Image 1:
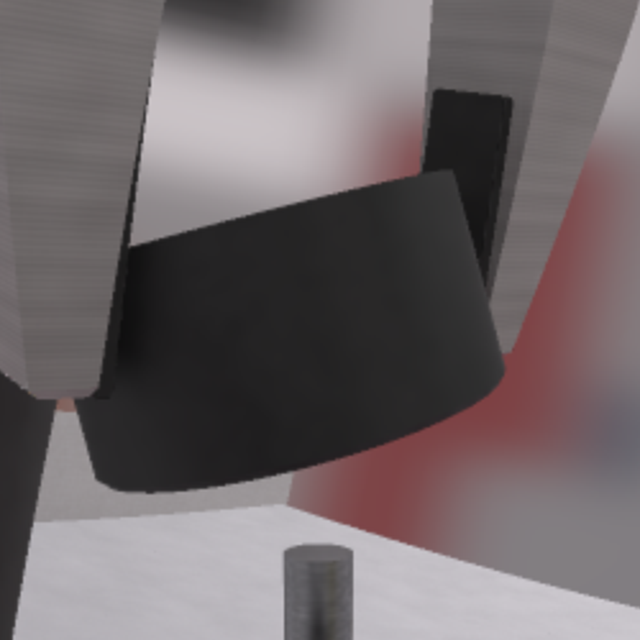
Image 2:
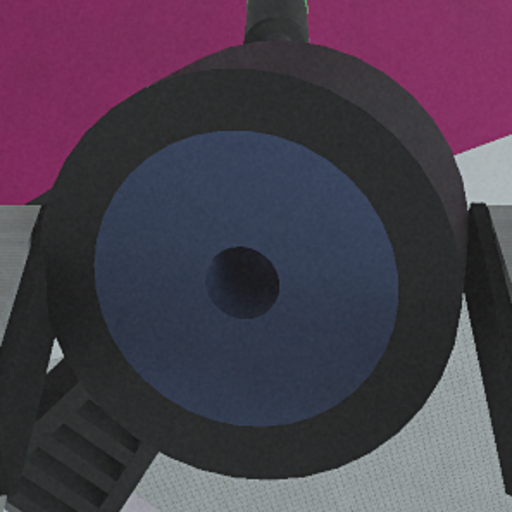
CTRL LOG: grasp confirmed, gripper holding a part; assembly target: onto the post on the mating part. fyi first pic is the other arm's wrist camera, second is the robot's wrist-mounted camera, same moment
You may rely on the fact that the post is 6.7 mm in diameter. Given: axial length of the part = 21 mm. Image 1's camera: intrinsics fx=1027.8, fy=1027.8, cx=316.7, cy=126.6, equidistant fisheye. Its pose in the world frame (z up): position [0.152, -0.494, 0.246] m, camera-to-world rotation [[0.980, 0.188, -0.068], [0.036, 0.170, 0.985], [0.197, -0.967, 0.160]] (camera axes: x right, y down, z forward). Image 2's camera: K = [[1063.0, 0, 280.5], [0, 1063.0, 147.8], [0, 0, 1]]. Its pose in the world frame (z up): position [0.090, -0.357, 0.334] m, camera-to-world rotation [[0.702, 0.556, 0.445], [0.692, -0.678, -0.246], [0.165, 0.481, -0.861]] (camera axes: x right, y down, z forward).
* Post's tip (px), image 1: [318, 552]
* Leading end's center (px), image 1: [301, 428]
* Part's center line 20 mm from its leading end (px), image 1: [249, 233]
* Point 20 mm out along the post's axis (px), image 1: [318, 349]
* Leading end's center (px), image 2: [284, 220]
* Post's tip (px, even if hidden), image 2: [274, 206]
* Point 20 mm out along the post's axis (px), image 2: [273, 286]
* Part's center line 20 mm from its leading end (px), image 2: [243, 280]
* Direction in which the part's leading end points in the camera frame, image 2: [0.20, -0.22, 0.95]
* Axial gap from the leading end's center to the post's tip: 11.8 mm
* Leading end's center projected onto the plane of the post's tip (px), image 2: [284, 178]
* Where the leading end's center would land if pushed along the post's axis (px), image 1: [301, 542]

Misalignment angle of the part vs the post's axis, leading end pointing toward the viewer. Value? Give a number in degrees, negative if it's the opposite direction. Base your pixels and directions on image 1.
-1

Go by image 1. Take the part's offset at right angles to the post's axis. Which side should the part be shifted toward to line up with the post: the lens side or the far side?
the lens side

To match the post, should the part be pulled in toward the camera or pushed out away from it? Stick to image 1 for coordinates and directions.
Pulled in

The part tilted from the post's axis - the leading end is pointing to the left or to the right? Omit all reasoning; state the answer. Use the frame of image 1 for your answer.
Right

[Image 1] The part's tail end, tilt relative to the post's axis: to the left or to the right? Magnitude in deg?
Left, 15°

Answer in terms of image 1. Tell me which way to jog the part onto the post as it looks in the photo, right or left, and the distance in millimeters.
Right, 1.6 millimeters

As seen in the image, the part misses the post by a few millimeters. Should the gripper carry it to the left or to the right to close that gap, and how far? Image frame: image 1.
To the right, 1.6 mm

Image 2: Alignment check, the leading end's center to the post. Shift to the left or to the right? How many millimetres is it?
Left, 1.3 mm

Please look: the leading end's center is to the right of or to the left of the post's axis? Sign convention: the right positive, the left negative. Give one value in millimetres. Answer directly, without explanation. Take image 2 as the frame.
+1.3
